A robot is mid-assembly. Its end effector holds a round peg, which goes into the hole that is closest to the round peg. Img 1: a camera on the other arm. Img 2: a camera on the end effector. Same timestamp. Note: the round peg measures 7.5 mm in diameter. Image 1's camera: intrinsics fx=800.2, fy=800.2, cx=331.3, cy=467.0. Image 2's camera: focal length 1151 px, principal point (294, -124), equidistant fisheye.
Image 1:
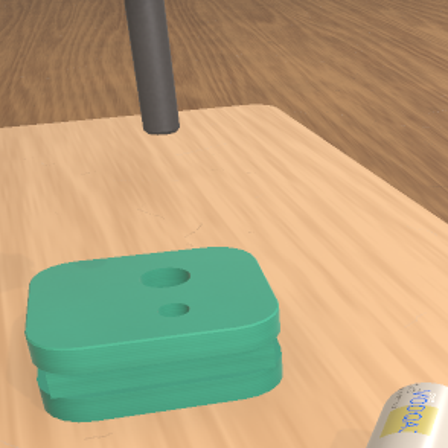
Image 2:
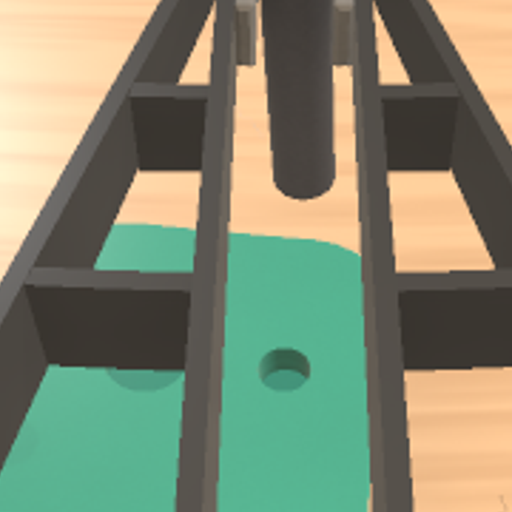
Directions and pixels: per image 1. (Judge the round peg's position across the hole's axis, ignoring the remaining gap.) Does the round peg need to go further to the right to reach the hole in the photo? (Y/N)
N
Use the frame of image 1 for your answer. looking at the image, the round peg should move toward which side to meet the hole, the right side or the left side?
the left side
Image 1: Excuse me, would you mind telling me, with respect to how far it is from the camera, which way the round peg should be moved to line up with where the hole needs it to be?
Farther from the camera
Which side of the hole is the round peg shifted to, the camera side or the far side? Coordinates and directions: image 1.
The camera side, 3 mm.
